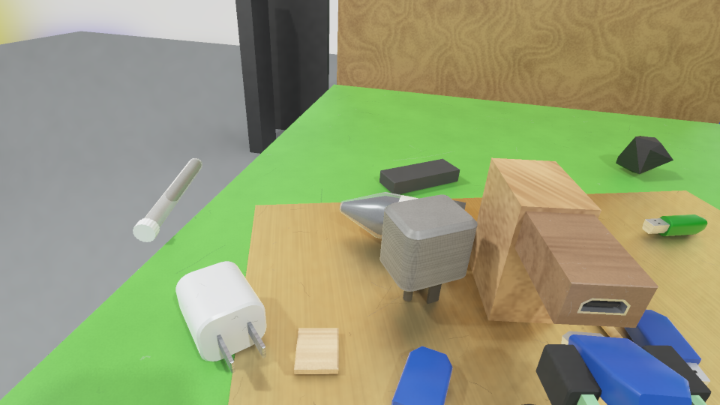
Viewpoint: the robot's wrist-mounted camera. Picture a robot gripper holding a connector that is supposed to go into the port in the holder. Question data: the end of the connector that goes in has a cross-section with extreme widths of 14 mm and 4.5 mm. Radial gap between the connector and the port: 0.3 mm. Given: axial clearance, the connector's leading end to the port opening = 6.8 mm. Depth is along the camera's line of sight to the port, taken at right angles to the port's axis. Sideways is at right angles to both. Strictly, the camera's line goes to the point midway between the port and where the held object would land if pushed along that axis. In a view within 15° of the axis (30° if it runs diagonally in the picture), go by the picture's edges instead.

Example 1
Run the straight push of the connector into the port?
Not yet. Swing the connector's back end 13 degrees left and 23 degrees away from the camera, pivoting on its leading end. Move the connector 10.9 mm right and 1.4 mm towards the camera. Then slide it straight in.
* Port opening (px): (604, 306)
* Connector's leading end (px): (583, 338)
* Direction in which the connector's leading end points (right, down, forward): [0.07, -0.08, 0.99]
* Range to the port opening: 16.0 cm
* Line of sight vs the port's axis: 51 degrees
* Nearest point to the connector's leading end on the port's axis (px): (615, 322)
